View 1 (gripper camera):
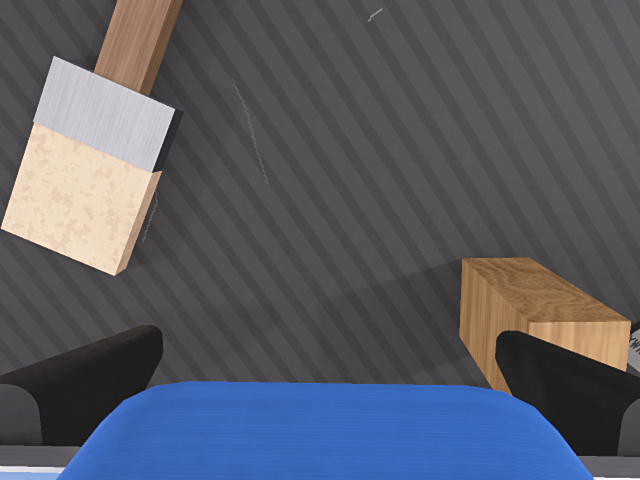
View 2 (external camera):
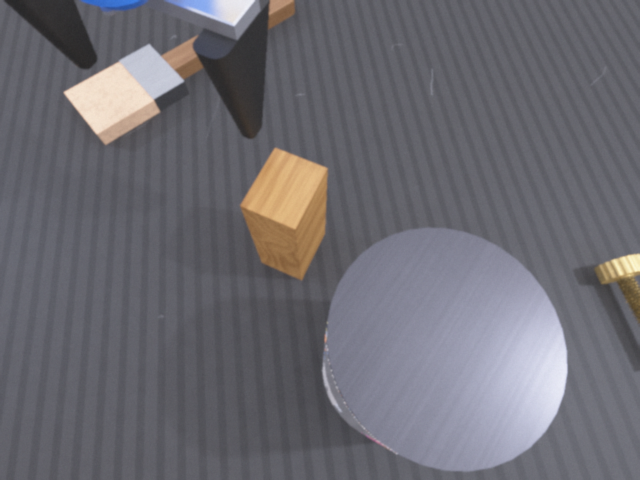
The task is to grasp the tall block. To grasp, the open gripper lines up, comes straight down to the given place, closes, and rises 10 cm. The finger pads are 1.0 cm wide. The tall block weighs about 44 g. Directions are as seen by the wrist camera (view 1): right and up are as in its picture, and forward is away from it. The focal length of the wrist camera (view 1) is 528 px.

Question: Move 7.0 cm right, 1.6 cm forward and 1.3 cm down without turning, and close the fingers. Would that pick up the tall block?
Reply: Yes.

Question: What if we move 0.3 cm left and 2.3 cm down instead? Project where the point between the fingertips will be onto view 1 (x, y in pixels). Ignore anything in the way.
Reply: (316, 435)

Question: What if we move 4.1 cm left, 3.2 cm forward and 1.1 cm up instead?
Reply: (199, 289)
